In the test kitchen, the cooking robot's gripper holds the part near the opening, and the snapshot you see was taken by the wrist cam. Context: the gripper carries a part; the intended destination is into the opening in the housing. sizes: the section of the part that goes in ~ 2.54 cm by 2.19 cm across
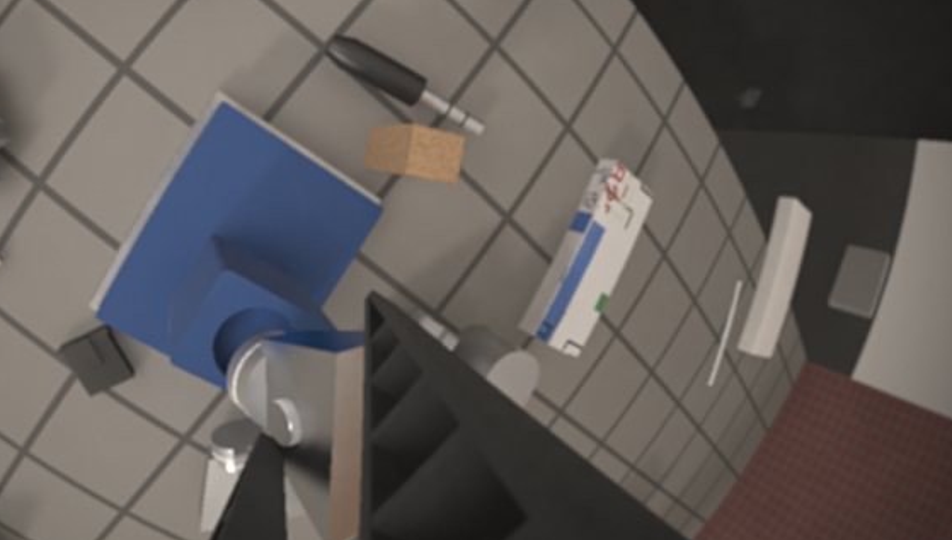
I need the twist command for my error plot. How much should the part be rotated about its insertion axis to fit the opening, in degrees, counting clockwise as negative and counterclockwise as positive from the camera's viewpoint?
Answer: -32°
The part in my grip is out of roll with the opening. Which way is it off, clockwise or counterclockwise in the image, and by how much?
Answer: Counterclockwise, by 32°.
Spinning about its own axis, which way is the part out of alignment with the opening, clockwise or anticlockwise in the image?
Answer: It's out anticlockwise.
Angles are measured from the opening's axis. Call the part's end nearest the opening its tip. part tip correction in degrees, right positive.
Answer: 18
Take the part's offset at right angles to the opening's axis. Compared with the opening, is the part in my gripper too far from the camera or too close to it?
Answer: It's too far from the camera.
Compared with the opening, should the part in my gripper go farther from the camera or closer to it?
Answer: It should go closer to the camera.
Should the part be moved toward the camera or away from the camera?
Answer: toward the camera
